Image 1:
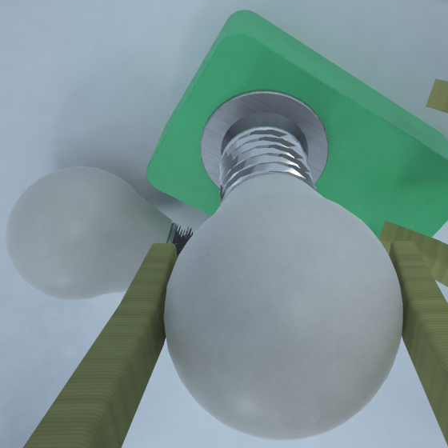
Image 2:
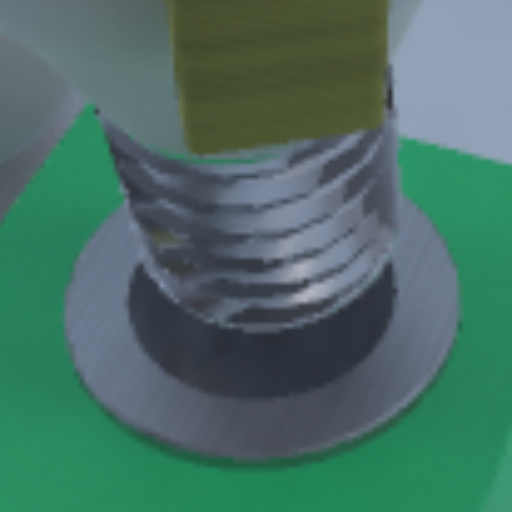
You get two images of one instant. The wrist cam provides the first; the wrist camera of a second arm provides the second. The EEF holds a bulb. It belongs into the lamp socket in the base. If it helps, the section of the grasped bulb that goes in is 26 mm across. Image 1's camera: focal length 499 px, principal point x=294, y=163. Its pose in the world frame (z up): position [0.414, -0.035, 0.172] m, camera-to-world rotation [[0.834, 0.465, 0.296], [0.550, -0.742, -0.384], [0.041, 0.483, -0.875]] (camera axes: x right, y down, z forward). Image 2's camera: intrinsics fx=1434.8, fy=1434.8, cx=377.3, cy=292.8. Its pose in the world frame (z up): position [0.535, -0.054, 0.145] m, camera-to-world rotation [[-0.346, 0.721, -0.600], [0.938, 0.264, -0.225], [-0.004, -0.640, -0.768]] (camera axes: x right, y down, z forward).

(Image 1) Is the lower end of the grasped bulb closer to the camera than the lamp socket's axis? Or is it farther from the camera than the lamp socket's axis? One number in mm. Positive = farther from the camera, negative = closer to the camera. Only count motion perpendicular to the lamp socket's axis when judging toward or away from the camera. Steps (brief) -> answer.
Image 1: leading end at x=263, y=162, lamp socket at x=264, y=152
Image 2: leading end at x=270, y=226, lamp socket at x=262, y=290
Let g be the gap along the axis, d the offset away from image 1's camera, and s the offset to the right in image 1
s ≈ -0.4 mm
In image 1 it looks 2.9 mm out along the axis: 0.46 g + 0.89 d = 2.9
In image 2 it looks 6.1 mm out along the axis: 0.65 g - 0.04 d - 0.76 s = 6.1
Solving: g = 8.8 mm, d = -1.3 mm
=> -1.3
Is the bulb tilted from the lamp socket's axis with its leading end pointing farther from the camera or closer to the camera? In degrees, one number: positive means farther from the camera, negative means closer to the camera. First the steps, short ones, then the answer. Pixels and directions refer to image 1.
If it were straight, the bulb would be seen about 29° from end-on
It's seen about 32° from end-on
Its rear end leans 32 - 29 = 3° farther from the camera, so its leading end points closer to the camera
=> -3
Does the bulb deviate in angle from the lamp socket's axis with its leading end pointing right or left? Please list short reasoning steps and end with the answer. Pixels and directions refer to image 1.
Leading end at x=263, y=162
50 mm back along its center line: x=281, y=287
If it were straight, that would be at x=260, y=278
The difference has a component of 21.4 px right
At about 4.77 px/mm, that's 21.4 / 4.77 = 4.5 mm
Its rear end leans asin(4.5 / 50) = 5° that way, so its leading end points left
=> left
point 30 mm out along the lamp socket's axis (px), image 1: x=263, y=206
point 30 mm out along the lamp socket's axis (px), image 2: x=239, y=65
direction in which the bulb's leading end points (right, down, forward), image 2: [0.04, 0.56, 0.83]
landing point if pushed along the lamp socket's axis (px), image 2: x=275, y=285
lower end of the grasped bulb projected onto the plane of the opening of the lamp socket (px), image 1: x=263, y=148
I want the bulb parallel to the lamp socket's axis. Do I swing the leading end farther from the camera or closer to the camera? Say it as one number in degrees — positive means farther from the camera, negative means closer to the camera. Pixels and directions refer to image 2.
-5
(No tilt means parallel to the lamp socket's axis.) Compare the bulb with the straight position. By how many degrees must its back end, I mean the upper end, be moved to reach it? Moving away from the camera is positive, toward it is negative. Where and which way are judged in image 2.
+5°
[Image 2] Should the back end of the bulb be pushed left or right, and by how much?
Right, 3°
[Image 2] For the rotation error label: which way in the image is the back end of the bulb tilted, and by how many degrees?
Left, 3°
